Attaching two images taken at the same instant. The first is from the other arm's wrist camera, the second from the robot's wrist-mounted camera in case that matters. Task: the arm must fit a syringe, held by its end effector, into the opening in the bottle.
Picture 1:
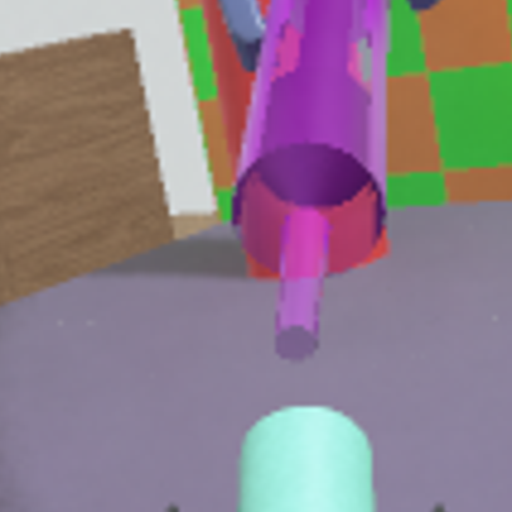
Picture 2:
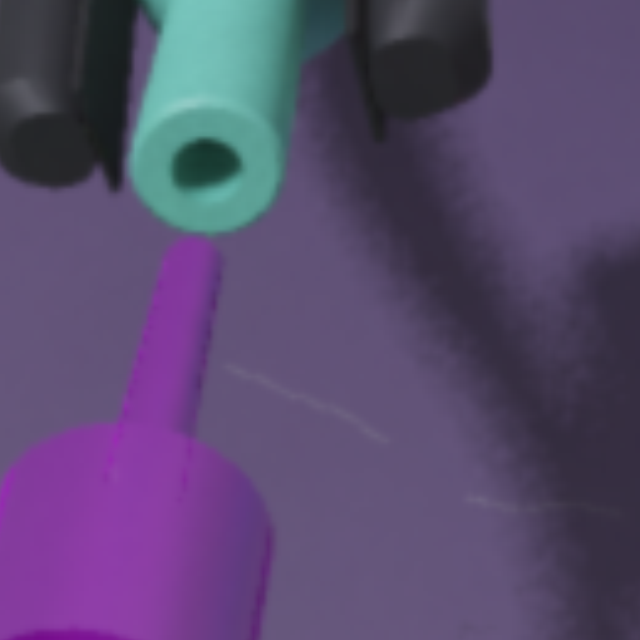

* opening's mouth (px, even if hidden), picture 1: (305, 454)
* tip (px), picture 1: (295, 343)
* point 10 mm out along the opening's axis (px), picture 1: (305, 368)
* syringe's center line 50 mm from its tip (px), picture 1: (321, 82)
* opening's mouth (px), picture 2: (206, 170)
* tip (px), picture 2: (194, 261)
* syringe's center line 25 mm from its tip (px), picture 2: (120, 586)
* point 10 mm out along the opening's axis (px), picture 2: (188, 262)
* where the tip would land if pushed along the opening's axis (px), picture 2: (215, 152)
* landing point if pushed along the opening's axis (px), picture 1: (294, 442)

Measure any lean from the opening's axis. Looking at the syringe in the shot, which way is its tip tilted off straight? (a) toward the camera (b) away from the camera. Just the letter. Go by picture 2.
a

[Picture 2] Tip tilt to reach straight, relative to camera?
5° away from the camera.

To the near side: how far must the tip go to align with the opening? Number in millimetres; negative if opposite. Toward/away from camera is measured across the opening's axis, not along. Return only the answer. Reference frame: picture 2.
-1

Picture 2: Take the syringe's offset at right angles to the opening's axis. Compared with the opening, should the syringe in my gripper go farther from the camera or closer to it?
It should go farther from the camera.

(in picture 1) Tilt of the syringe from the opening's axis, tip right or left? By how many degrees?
left, 3 deg
